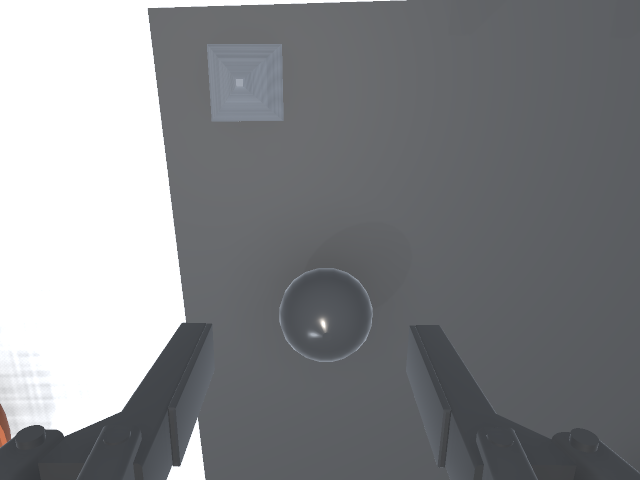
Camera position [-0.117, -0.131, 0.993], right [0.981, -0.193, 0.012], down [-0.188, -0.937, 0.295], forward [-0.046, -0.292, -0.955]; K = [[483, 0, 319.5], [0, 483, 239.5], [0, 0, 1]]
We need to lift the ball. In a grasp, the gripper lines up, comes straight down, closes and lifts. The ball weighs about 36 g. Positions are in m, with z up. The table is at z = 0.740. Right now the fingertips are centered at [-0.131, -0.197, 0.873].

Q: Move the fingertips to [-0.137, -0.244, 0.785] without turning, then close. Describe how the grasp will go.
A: It slips out of the fingers as they lift.

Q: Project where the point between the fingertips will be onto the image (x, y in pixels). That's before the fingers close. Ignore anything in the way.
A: [320, 340]

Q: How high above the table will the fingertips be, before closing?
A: 0.045 m
